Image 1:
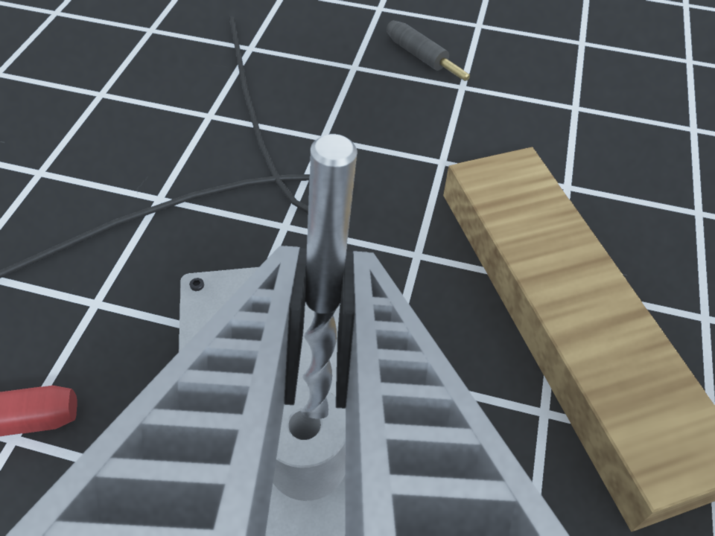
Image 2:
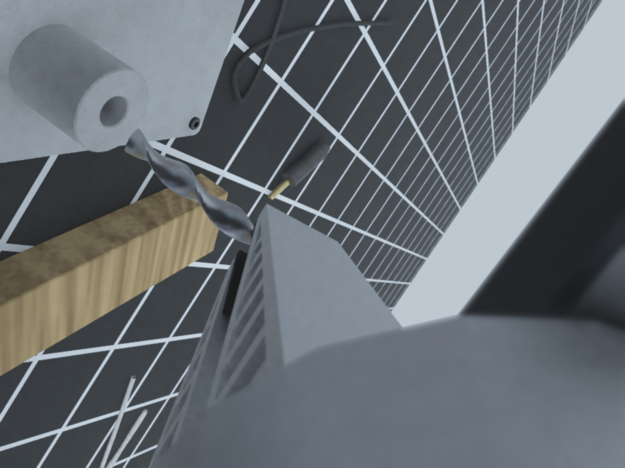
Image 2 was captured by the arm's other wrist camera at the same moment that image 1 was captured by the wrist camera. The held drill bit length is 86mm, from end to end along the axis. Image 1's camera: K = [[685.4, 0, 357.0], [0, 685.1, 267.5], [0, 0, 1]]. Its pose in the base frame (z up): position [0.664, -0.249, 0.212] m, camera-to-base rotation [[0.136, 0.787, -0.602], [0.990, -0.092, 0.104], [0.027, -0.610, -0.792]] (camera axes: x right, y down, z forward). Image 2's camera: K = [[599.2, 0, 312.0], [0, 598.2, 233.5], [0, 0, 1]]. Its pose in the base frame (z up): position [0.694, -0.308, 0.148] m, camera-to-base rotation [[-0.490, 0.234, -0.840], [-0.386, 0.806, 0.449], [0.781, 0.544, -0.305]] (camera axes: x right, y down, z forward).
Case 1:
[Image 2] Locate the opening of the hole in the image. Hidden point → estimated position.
x=114, y=112

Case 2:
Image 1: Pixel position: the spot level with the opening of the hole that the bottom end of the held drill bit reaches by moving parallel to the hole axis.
x=315, y=428

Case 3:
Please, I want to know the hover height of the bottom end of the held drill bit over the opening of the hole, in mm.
8.8 mm

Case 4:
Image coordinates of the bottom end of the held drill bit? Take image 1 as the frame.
x=314, y=412

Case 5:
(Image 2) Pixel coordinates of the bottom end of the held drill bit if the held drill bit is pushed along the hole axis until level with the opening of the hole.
x=107, y=122

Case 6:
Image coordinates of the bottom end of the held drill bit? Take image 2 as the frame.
x=132, y=140

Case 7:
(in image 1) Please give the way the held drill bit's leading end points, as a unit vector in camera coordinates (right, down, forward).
[-0.08, 0.61, 0.78]

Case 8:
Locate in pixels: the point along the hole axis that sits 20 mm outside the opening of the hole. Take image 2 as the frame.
x=173, y=153

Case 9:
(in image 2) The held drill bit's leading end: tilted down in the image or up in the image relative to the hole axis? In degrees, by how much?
Up, 3°

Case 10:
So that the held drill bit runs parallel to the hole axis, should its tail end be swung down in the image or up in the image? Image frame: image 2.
Up

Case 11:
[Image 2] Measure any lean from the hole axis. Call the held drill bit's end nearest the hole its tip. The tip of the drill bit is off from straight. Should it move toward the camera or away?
away

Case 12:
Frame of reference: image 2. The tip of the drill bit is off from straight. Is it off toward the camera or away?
toward

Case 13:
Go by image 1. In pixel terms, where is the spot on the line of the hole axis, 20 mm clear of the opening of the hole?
x=301, y=386

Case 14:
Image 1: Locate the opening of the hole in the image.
x=304, y=424

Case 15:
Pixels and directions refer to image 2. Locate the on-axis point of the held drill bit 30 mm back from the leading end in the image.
x=223, y=213
